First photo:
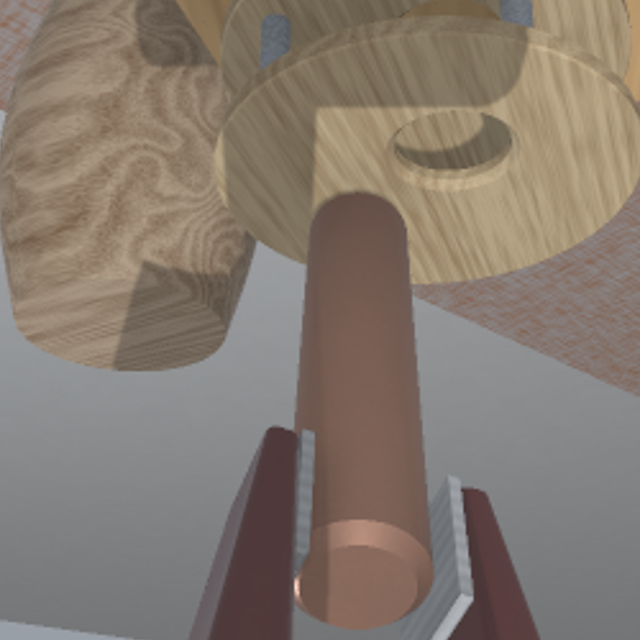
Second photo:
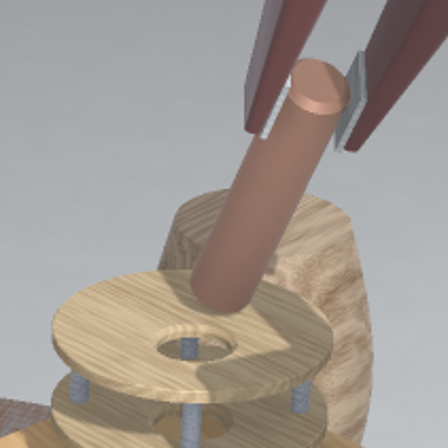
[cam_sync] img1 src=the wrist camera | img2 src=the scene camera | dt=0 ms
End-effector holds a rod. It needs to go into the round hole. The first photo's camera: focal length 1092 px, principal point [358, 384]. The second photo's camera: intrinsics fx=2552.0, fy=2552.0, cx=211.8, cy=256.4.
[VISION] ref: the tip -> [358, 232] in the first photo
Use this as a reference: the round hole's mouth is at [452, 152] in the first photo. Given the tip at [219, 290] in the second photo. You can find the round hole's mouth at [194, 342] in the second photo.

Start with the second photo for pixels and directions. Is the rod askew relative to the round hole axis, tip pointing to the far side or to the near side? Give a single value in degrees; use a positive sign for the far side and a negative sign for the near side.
28

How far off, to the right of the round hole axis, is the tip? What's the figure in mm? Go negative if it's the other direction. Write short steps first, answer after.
Tip at [219, 290], round hole at [194, 342]
Gap along the axis ≈ 4.9 mm
Pushed straight in, it lands at [218, 306]
Its miss has a component of 22.8 px right
Scale that way ≈ 3.74 px/mm
Offset = 22.8 / 3.74 = 6.1 mm
So: 6.1

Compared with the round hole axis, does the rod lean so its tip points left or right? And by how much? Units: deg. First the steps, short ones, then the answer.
Tip at [219, 290]
50 mm back along its center line: [272, 178]
If it were straight, that would be at [227, 117]
The difference has a component of 46.7 px right
At about 3.86 px/mm, that's 46.7 / 3.86 = 12.1 mm
Its rear end leans asin(12.1 / 50) = 14° that way, so its tip points left
So: Left, 14°

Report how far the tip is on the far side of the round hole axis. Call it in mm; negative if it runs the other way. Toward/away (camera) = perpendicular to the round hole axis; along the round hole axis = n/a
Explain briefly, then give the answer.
The second photo: tip at [219, 290], round hole at [194, 342]
The first photo: tip at [358, 232], round hole at [452, 152]
Let g be the gap along the axis, d the offset away from the second photo's camera, and s the offset to the right in the second photo
s ≈ 6.1 mm
In the second photo it looks 14.5 mm out along the axis: 0.9 g + 0.44 d = 14.5
In the first photo it looks -17.8 mm across the axis (right is positive): -0.56 d - 0.83 s = -17.8
Solving: g = 5.0 mm, d = 22.7 mm
So: 22.7
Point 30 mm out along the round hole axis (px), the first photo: [459, 310]
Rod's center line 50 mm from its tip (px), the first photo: [358, 391]
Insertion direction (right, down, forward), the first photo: [0.00, -0.92, 0.40]
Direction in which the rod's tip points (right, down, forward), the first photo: [0.00, -0.58, 0.82]
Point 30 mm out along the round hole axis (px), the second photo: [198, 238]
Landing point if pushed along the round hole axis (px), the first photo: [358, 209]
